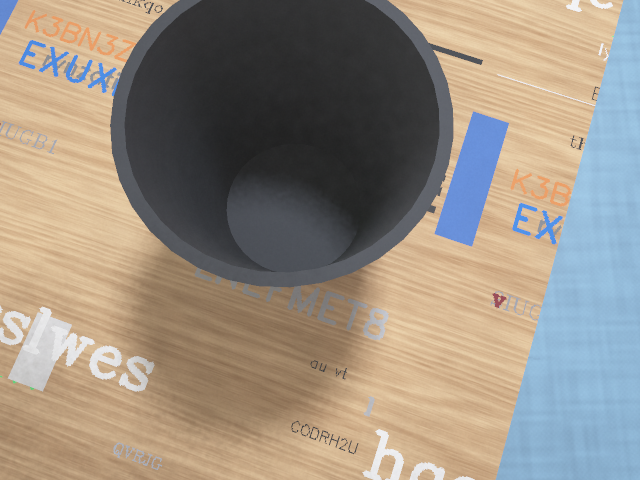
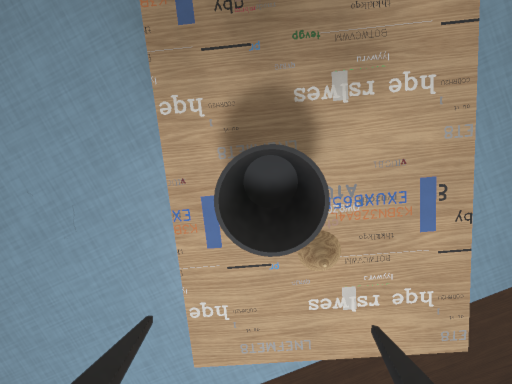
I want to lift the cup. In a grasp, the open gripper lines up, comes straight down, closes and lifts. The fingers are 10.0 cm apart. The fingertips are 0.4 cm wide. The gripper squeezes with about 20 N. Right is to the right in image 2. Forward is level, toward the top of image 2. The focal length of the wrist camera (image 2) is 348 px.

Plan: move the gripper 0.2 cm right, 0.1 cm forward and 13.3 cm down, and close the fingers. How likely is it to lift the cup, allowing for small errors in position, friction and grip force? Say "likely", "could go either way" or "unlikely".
unlikely

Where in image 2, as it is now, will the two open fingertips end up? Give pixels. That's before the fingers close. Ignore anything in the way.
(207, 228) and (327, 232)
